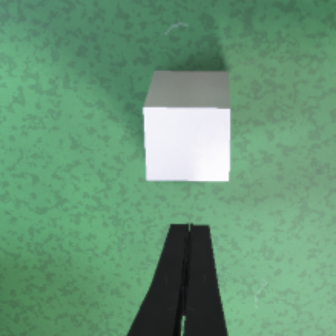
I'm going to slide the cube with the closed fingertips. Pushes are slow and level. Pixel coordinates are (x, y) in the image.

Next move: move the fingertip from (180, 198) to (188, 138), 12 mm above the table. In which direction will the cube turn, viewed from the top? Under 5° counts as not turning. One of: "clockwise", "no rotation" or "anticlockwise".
no rotation
